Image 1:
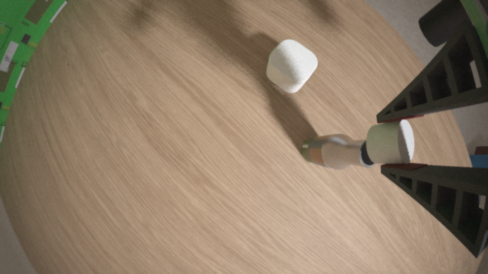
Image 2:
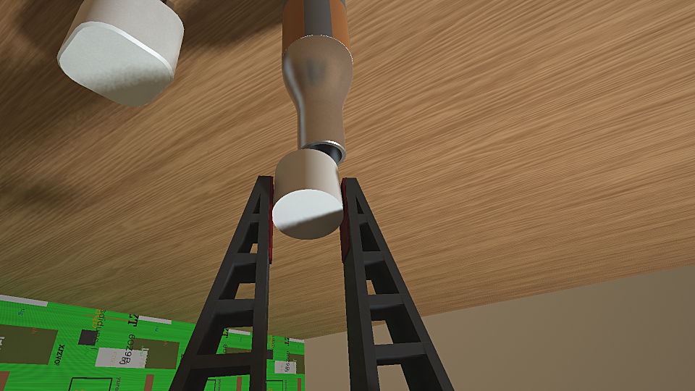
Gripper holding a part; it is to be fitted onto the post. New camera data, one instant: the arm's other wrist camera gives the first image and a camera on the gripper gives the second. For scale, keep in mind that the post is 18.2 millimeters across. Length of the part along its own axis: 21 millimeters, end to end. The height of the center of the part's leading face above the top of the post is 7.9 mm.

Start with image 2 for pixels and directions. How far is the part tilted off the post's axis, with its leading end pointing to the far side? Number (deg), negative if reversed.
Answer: +17.5

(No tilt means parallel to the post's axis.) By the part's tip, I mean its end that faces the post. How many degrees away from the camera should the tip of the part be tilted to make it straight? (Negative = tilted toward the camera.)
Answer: -17.5°

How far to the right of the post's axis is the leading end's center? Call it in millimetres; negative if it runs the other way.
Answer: -5.7

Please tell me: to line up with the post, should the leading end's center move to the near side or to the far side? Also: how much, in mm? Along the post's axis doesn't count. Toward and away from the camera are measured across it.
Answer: Far side, 0.3 mm
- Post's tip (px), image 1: [370, 153]
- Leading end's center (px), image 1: [376, 144]
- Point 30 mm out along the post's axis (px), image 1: [402, 155]
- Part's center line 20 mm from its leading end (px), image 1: [405, 141]
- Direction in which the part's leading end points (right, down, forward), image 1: [-0.25, 0.09, 0.96]
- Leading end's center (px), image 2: [307, 174]
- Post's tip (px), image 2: [322, 156]
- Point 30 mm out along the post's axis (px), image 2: [325, 230]
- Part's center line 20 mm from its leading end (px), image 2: [308, 213]
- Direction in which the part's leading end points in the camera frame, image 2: [-0.10, -0.67, 0.74]
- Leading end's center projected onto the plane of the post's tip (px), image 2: [306, 156]
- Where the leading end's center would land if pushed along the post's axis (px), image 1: [369, 144]

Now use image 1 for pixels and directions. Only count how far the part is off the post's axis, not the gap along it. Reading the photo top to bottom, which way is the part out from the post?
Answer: Toward the top
